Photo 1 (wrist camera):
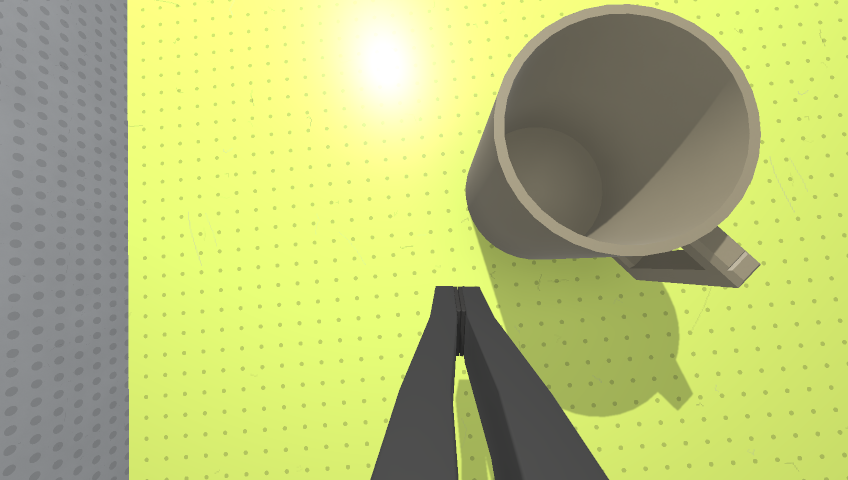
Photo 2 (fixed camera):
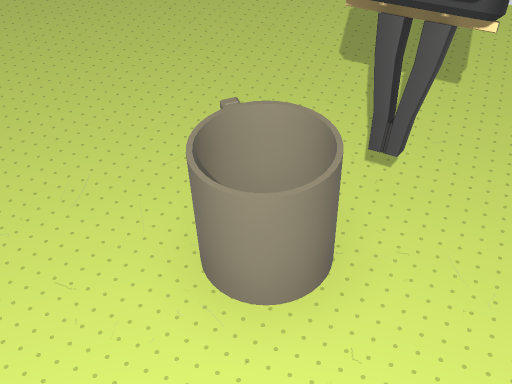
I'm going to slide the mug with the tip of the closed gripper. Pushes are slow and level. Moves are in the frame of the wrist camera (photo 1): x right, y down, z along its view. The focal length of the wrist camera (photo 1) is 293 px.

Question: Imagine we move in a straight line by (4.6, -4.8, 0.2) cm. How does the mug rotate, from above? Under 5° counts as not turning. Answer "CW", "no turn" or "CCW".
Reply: no turn

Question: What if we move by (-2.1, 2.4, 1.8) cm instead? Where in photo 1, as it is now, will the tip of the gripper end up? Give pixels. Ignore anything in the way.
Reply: (409, 348)

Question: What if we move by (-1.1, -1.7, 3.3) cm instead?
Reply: (428, 262)

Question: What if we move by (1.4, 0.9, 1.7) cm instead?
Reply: (481, 317)

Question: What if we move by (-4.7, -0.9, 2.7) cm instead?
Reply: (360, 277)

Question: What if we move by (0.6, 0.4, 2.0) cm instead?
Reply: (463, 305)

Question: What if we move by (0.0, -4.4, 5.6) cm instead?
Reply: (446, 215)

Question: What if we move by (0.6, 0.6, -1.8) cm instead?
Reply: (478, 335)
